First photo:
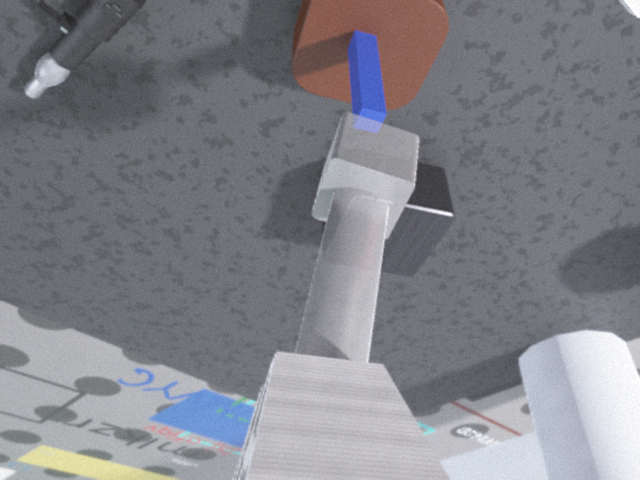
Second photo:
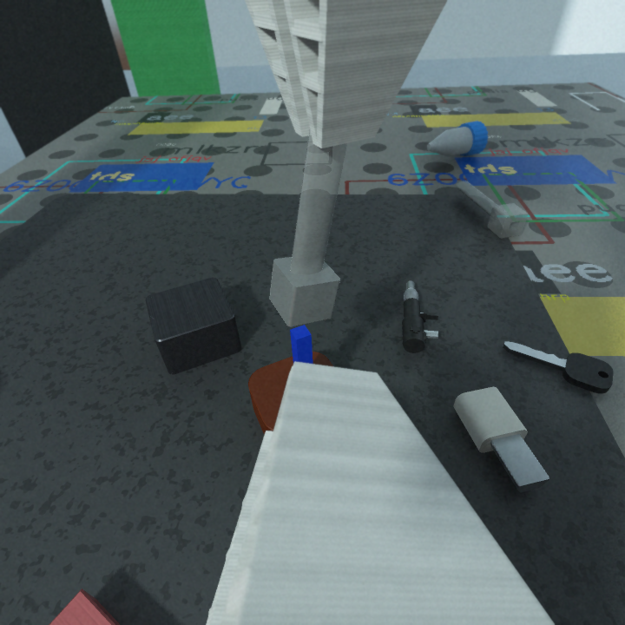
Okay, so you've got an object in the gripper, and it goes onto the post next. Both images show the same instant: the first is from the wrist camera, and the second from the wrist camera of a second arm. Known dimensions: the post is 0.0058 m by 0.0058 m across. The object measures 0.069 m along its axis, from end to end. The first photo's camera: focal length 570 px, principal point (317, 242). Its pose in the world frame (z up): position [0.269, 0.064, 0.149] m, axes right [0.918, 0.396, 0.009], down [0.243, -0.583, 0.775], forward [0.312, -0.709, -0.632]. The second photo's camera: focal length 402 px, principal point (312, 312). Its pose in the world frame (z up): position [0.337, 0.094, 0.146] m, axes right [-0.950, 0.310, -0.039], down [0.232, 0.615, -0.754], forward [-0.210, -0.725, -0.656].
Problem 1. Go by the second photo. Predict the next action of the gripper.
Tilt the object's tail end 11° left and 3° towards the camera, pivoting on its leading end. Turn it 2° clockwise, as seen from its tail end. Shift the object 1 mm left and 1 mm towards the camera. Then slide it straight on.

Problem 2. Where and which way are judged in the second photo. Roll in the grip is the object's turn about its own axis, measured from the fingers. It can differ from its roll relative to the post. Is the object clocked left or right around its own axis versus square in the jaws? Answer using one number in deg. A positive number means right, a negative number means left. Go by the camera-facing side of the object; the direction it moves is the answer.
0

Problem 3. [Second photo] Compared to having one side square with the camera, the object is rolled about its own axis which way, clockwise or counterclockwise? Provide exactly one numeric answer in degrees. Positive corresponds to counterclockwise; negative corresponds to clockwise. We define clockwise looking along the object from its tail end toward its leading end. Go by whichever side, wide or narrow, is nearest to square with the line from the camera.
32
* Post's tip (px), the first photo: (369, 120)
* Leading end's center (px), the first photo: (369, 153)
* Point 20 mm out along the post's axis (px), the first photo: (376, 184)
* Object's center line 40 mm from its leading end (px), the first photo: (342, 299)
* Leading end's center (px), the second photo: (300, 308)
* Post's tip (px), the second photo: (300, 332)
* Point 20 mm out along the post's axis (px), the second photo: (296, 287)
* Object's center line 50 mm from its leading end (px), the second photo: (325, 157)
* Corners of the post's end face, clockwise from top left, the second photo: (289, 329), (304, 324), (311, 334), (296, 339)
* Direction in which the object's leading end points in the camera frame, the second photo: [-0.15, 0.79, 0.60]
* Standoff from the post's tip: 11 mm
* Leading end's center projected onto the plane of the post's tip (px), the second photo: (301, 331)
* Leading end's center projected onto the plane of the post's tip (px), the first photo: (366, 121)

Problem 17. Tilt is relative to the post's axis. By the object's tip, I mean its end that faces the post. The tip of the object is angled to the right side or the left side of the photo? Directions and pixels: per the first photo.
It is angled to the right side.

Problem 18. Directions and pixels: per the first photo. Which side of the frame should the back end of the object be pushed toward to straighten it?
Right
